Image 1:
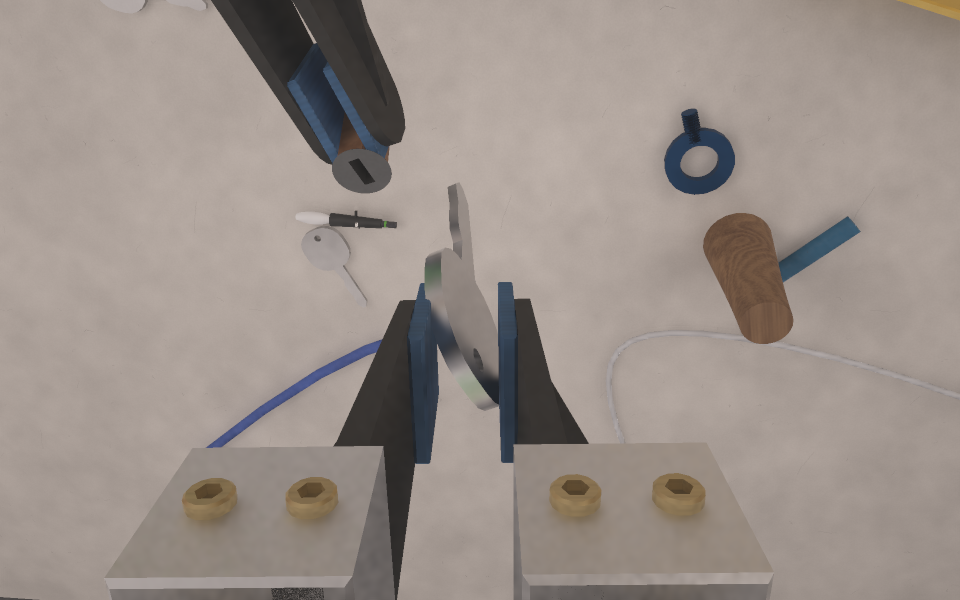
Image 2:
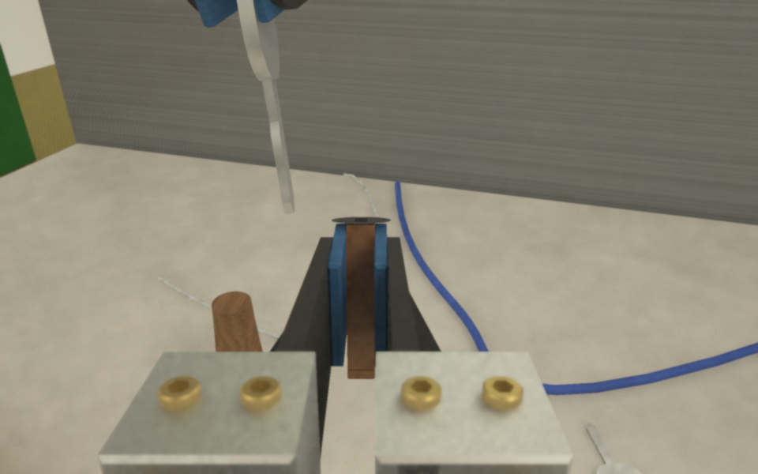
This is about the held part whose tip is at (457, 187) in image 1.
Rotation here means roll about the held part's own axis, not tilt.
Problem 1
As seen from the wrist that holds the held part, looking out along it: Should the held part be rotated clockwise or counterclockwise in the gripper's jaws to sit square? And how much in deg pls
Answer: 23 degrees clockwise
